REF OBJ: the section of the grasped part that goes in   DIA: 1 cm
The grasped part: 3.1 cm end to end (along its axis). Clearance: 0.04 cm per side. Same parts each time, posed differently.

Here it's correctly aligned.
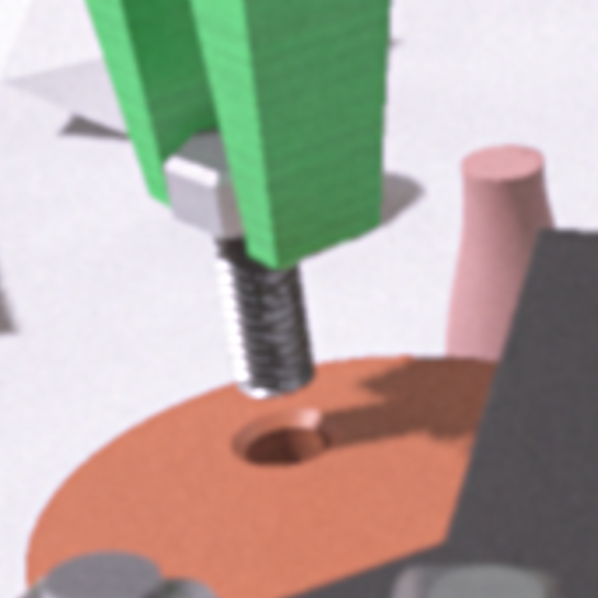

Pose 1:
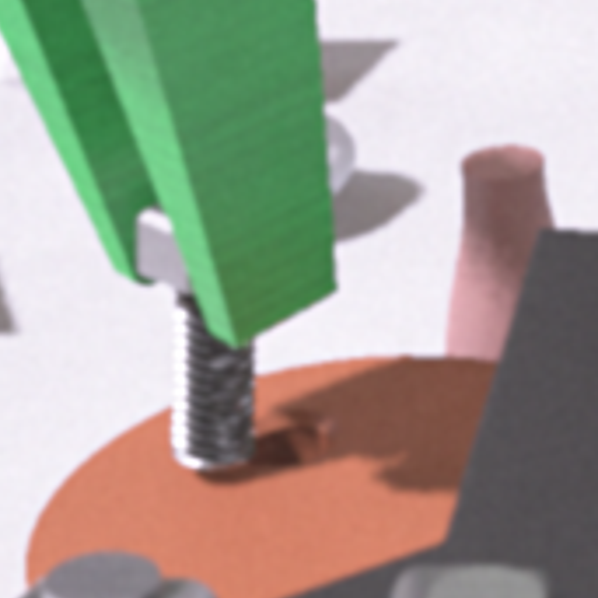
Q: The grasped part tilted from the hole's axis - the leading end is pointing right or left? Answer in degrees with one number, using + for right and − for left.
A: -10
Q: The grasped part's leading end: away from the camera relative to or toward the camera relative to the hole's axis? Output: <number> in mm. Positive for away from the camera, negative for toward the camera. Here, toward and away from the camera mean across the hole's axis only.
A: -4.5

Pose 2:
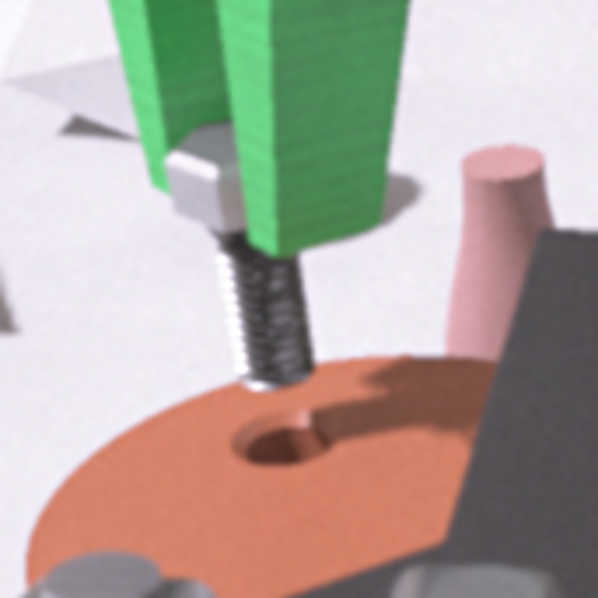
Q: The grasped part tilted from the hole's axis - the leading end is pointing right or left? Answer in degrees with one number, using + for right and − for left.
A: 0
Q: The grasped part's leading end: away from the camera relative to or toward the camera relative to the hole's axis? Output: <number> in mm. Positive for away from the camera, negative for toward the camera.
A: 1.6

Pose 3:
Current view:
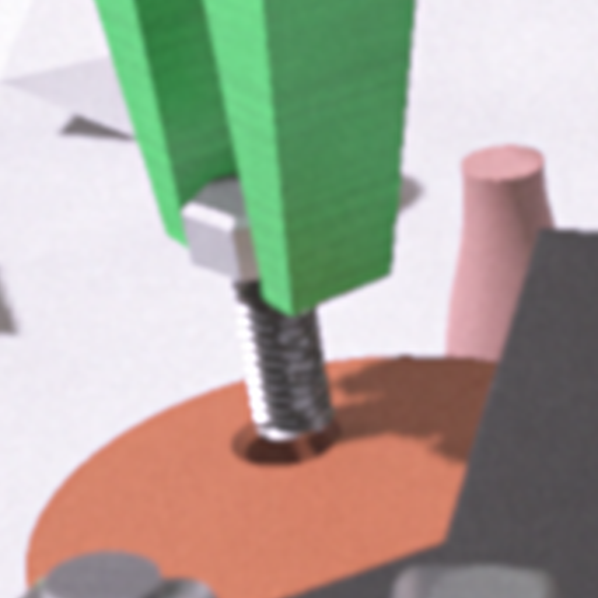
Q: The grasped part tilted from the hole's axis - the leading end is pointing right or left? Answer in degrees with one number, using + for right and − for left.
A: 1
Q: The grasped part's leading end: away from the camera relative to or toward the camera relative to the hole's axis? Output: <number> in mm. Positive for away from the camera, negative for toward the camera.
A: 0.9

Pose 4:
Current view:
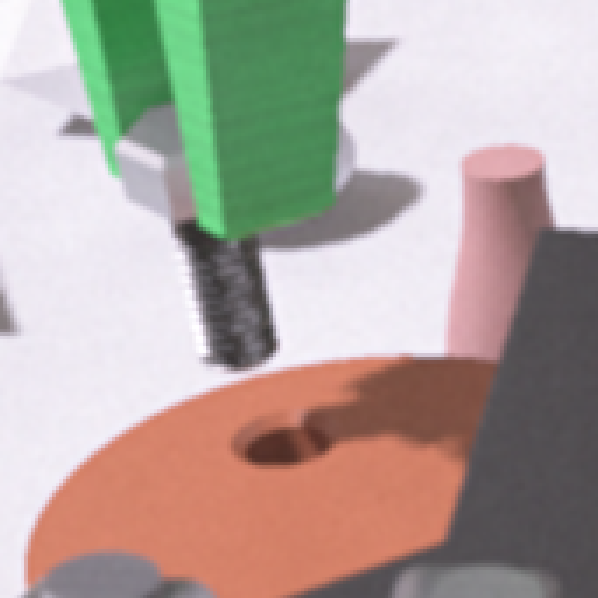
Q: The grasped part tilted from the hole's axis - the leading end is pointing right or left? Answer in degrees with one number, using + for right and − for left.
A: 2
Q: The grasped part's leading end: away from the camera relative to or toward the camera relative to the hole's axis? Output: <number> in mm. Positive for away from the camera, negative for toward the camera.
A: 1.4

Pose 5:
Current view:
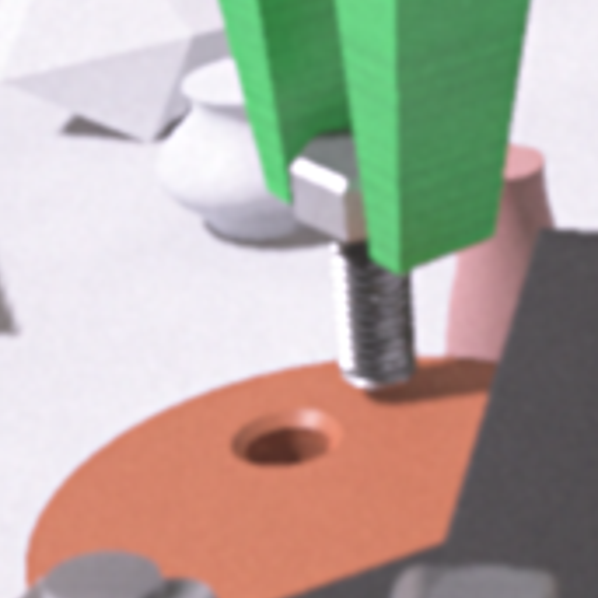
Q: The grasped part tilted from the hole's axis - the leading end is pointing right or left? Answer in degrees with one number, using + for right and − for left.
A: -3
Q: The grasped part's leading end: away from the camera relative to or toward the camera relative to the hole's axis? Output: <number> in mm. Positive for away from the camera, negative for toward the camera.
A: 8.8

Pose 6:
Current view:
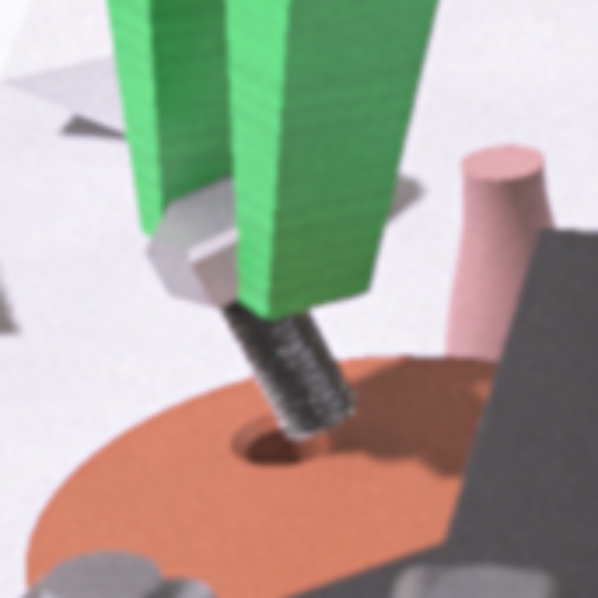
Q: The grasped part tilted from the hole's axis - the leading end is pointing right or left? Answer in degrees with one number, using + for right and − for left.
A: 17
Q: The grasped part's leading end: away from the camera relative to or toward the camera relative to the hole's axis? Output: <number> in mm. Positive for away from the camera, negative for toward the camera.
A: -1.3

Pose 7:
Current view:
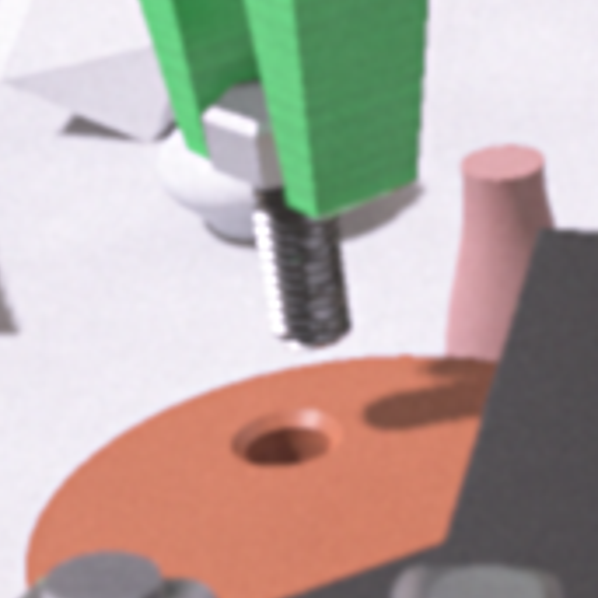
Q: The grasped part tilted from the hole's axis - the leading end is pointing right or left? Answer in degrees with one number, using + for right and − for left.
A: 0
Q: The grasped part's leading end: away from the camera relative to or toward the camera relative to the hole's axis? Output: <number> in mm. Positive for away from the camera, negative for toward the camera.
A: 1.7
